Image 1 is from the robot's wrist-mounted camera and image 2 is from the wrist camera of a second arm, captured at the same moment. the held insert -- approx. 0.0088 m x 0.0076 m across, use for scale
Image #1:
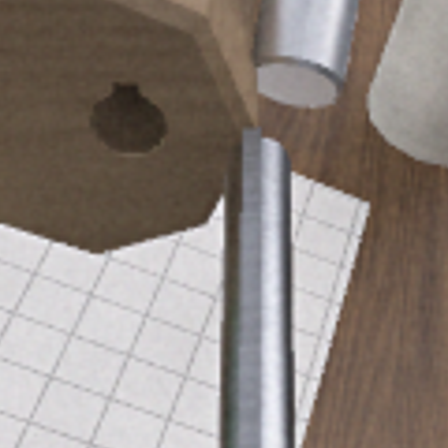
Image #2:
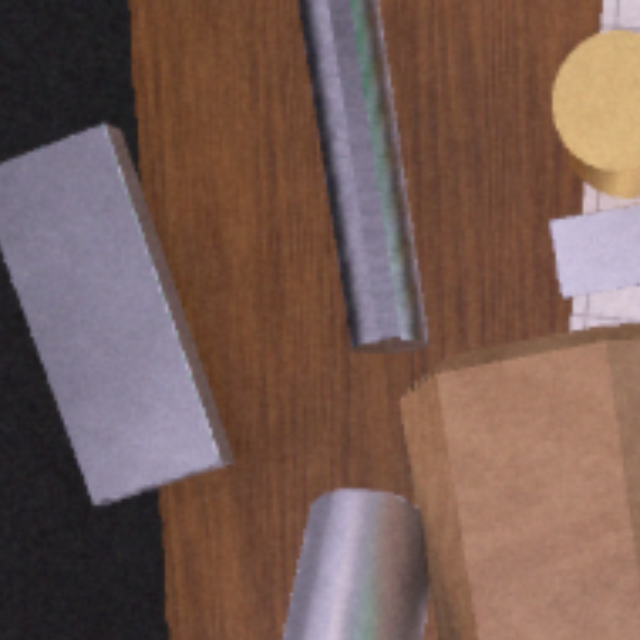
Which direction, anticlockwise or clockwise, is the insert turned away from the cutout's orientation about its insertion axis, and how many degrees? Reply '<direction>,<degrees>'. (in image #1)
anticlockwise,10.6

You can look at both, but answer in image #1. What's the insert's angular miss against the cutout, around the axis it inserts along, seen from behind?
10.6 degrees counterclockwise

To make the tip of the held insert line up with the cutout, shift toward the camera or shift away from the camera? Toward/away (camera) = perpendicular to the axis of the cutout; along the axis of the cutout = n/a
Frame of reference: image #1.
Toward

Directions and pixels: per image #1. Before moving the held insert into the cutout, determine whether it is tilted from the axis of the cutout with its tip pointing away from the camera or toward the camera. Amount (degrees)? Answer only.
Away, 0.1 degrees

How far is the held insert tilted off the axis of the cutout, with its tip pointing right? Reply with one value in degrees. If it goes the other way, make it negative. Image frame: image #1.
0.6
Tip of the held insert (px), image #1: [258, 164]
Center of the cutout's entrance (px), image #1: [129, 125]
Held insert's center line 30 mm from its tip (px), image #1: [257, 369]
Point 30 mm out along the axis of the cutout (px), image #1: [114, 327]
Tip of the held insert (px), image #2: [390, 347]
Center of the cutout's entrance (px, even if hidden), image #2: [542, 364]
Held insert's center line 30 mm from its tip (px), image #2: [344, 38]
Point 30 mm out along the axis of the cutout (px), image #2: [497, 56]
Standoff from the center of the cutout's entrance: 3.8 mm
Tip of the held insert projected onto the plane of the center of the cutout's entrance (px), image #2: [396, 384]
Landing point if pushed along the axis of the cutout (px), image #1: [257, 141]

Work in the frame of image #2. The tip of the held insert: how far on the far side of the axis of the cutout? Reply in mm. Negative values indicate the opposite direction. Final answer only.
3.0
